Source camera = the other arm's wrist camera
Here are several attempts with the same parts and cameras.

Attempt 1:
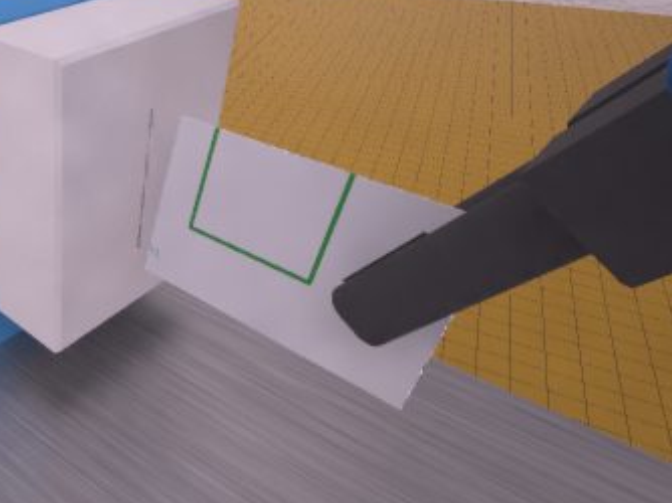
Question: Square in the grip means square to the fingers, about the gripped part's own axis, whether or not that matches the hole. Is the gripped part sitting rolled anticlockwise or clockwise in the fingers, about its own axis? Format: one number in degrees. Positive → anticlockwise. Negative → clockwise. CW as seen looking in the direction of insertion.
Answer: -11
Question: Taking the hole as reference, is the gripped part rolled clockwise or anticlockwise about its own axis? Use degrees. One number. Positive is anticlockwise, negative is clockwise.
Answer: -11
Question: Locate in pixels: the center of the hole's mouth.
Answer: (145, 184)
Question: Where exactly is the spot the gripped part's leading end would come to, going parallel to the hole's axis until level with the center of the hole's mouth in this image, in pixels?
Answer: (134, 184)

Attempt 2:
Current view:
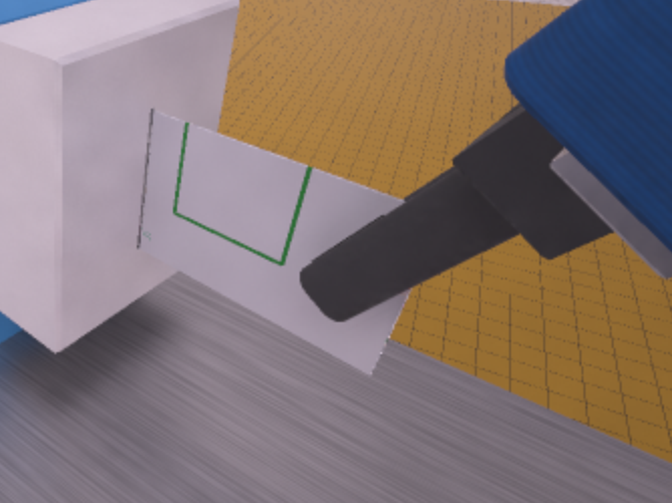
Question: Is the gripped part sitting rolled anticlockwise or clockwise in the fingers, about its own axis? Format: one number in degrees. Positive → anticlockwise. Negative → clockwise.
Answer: 0
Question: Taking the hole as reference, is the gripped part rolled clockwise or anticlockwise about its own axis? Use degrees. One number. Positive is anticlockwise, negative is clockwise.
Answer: 0
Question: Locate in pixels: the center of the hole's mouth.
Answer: (145, 184)
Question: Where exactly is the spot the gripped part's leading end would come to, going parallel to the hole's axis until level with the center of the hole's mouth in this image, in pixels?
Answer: (145, 184)

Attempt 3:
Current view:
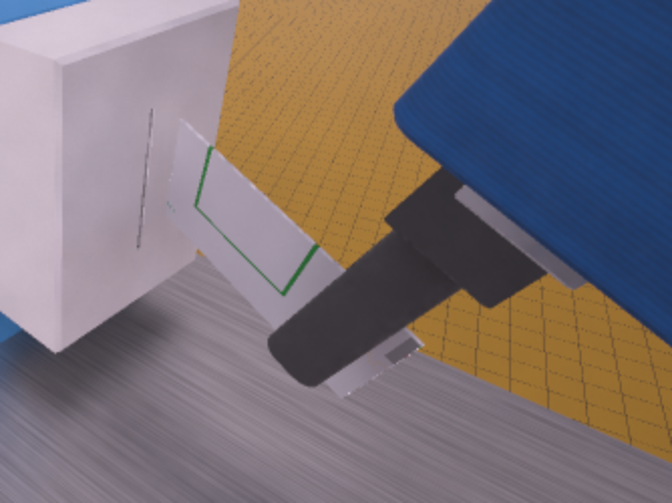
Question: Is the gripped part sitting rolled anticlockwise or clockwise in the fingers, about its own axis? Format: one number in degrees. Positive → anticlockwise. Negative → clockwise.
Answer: 26
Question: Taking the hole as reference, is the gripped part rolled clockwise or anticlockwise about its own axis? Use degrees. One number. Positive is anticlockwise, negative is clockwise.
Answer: 21
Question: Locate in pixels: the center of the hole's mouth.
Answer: (145, 184)
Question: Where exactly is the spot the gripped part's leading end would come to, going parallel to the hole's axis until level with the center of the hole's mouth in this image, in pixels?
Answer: (153, 163)

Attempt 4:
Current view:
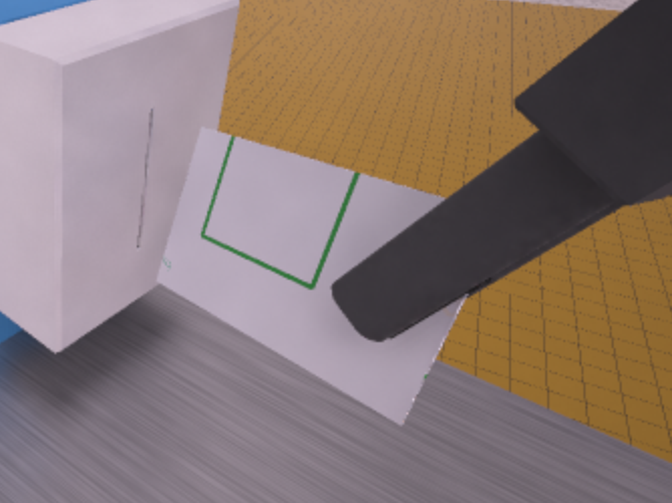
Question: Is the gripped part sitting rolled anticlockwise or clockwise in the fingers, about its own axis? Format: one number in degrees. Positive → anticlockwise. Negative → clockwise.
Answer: -5
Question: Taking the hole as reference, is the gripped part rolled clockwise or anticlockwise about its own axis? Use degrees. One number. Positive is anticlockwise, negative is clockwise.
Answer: -20
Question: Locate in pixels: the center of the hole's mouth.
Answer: (145, 184)
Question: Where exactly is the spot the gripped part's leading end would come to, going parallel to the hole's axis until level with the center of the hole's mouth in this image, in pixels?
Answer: (144, 191)
